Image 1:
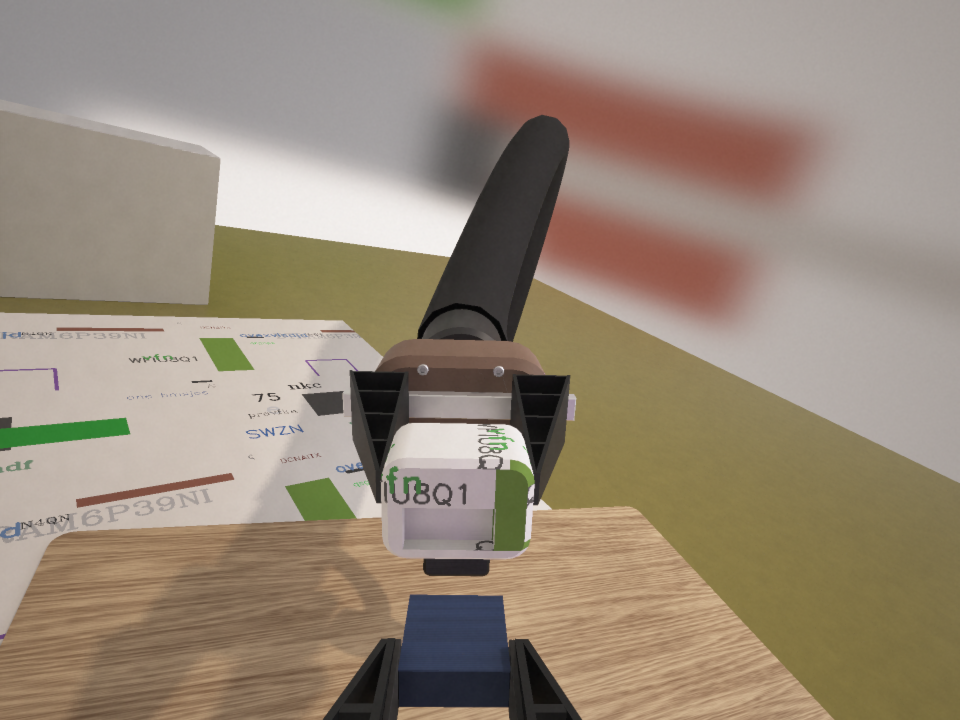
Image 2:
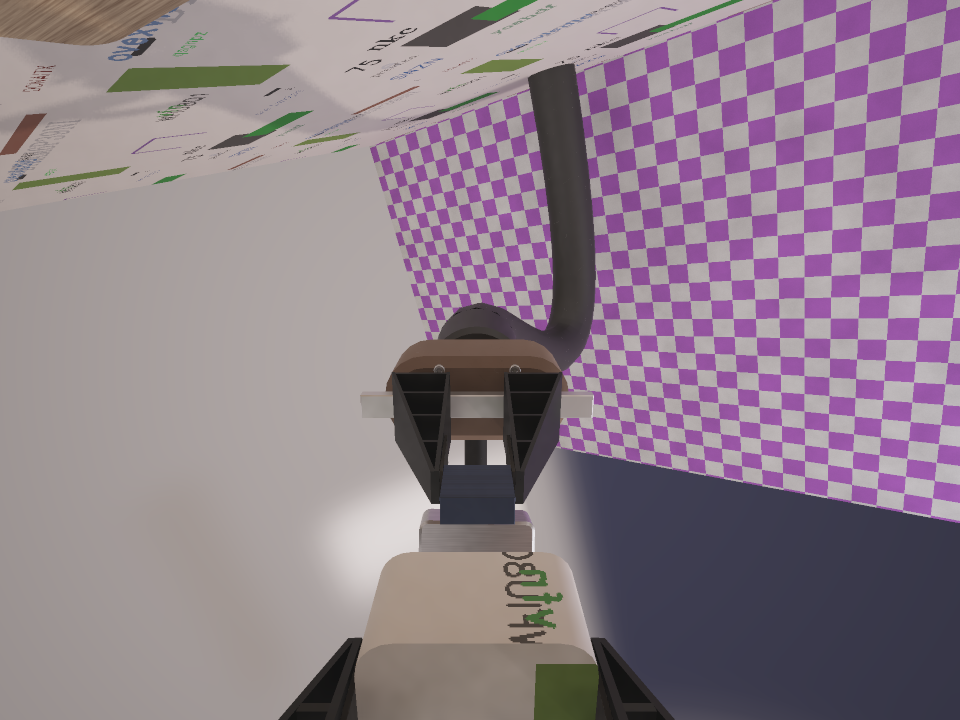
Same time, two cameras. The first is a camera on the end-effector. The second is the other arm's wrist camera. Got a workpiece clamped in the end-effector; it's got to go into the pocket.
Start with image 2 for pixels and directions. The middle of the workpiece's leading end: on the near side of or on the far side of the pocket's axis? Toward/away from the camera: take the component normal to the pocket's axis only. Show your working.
Leading end at [477, 511], pocket at [466, 588]
Gap along the axis ≈ 27.8 mm
Pushed straight in, it lands at [477, 579]
Its miss has a component of 8.6 px to the near side
Scale that way ≈ 3.65 px/mm
Offset = 8.6 / 3.65 = 2.4 mm
=> Near side

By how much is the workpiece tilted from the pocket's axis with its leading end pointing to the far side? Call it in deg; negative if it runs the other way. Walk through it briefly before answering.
Leading end at [477, 511]
20 mm back along its center line: [477, 478]
If it were straight, that would be at [477, 476]
The difference has a component of 2.4 px to the far side
At about 2.79 px/mm, that's 2.4 / 2.79 = 0.9 mm
Its tail end leans asin(0.9 / 20) = 3° that way, so its leading end points to the near side
=> -3
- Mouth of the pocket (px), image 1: [448, 529]
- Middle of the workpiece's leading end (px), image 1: [456, 610]
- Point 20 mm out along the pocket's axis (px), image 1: [446, 578]
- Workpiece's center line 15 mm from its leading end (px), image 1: [454, 664]
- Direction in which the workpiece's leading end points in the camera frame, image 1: [-0.02, -0.23, 0.97]
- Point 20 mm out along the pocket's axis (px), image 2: [467, 535]
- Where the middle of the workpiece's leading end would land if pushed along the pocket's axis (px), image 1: [457, 536]
